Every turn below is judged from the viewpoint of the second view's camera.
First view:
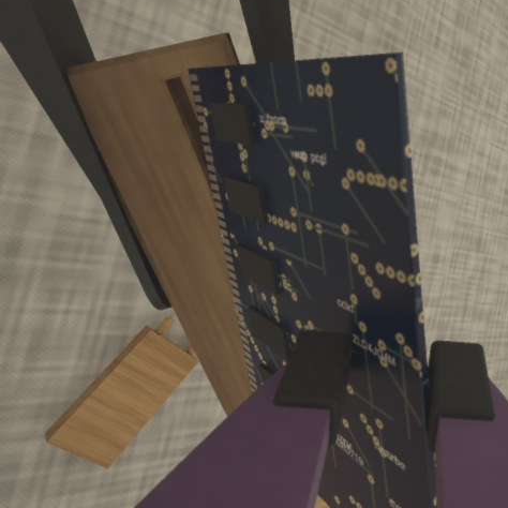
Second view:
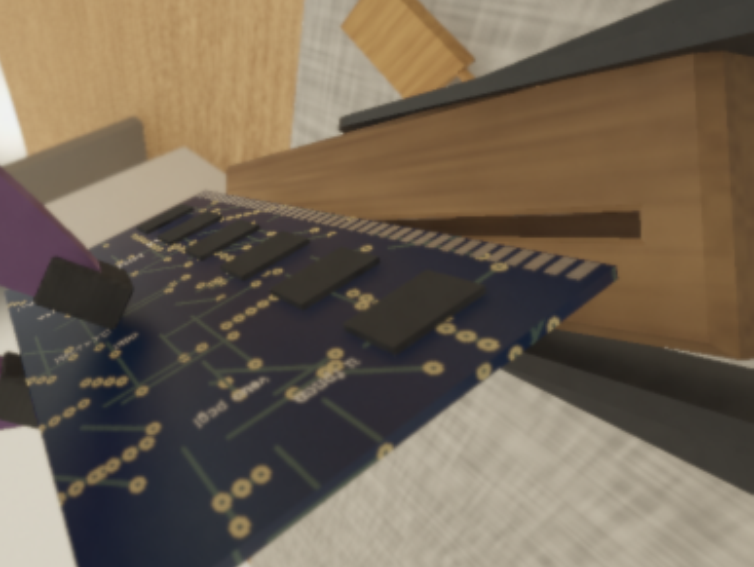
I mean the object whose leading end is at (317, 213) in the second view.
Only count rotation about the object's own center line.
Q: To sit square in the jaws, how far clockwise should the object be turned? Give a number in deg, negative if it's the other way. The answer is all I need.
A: 14
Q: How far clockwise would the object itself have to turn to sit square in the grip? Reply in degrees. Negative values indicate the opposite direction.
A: 14
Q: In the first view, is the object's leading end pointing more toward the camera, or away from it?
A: away
